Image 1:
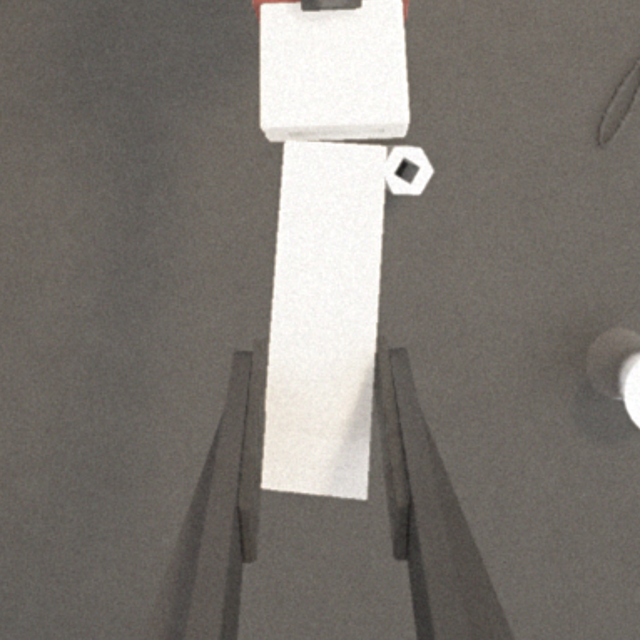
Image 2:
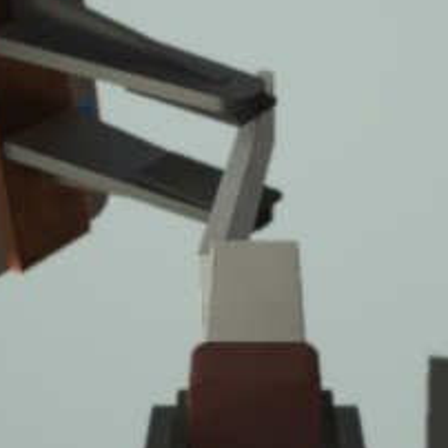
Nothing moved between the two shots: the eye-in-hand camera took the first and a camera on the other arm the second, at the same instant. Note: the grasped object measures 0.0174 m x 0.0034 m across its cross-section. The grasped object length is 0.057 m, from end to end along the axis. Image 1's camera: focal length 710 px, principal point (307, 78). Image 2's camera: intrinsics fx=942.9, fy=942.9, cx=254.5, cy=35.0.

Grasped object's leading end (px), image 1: (335, 143)
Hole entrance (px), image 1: (335, 132)
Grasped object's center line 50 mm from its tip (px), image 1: (316, 445)
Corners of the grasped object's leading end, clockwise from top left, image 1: (285, 140), (386, 146), (385, 147), (287, 141)
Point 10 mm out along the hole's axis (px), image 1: (336, 186)
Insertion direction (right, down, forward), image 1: [-0.02, -0.95, 0.30]
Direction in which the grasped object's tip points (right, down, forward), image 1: [0.07, -0.99, 0.13]
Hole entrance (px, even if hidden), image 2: (255, 314)
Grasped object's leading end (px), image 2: (210, 300)
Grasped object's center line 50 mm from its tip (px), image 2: (261, 124)
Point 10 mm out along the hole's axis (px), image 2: (255, 273)
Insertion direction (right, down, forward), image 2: [0.00, 0.37, -0.93]
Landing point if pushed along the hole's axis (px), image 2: (209, 315)
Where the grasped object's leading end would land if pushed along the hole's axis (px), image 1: (335, 123)
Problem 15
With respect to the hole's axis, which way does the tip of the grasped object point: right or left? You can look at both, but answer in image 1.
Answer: Right
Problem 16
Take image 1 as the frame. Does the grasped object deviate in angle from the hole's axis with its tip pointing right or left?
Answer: Right
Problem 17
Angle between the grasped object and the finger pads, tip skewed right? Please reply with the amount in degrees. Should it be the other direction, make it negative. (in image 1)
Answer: +5
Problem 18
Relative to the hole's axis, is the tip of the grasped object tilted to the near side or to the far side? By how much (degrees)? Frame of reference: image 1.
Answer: Near side, 10 deg
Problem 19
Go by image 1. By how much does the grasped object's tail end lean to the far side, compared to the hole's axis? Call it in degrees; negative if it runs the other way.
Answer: +10
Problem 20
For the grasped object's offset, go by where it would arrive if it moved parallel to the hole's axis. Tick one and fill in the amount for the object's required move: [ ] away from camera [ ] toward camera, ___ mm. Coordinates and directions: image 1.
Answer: Away from camera, 6.8 mm
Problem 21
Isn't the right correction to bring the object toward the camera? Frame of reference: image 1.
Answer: No
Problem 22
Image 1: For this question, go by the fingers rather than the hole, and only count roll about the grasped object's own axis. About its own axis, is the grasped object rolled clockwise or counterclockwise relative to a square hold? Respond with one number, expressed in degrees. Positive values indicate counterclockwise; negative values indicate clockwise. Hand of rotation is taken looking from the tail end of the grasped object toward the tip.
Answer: +4
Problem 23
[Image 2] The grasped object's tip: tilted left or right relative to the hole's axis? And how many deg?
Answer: Left, 9 deg
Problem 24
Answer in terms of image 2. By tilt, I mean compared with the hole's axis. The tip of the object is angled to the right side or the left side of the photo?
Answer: It is angled to the left side.
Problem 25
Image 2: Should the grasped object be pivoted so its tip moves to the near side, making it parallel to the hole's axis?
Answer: Yes
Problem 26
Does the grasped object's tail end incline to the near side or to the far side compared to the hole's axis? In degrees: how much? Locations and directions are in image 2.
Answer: Near side, 6 deg
